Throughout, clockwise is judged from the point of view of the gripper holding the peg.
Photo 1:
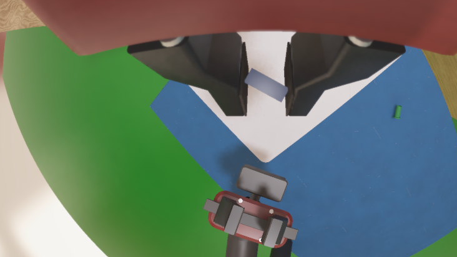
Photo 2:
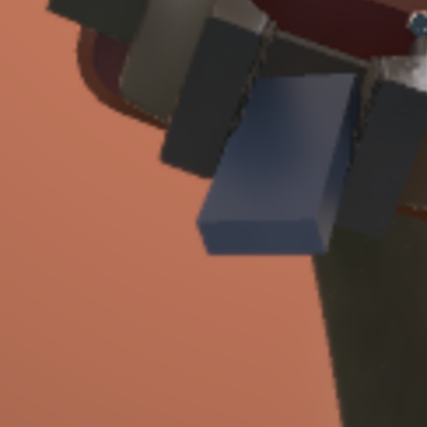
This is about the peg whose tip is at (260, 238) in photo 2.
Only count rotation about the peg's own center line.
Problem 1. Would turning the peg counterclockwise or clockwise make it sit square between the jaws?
Counterclockwise
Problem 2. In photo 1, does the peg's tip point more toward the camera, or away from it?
Away
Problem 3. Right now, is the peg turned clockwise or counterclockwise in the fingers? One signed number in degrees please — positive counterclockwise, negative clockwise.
-28.9
